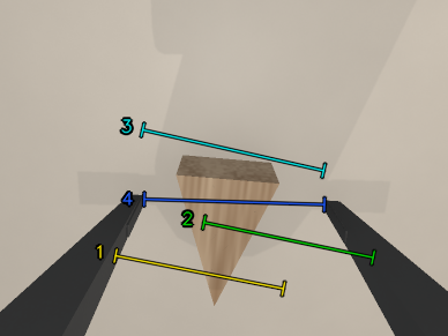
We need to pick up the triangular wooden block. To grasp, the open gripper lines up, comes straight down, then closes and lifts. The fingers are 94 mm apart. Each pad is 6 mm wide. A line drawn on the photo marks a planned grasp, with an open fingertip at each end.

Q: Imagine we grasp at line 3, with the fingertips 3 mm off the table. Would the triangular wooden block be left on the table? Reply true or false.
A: true
